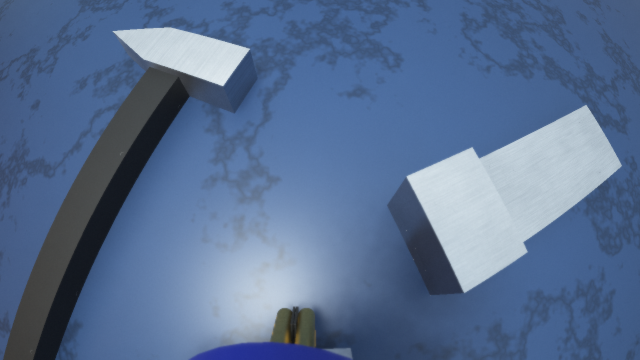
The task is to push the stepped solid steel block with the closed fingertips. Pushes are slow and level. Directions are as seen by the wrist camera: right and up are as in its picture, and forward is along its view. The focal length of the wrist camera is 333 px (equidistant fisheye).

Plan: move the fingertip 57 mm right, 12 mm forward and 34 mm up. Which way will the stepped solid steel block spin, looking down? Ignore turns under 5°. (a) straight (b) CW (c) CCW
a

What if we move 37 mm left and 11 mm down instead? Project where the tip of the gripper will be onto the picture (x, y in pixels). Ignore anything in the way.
[212, 341]

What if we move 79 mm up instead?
[295, 127]

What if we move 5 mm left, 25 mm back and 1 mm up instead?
[278, 351]
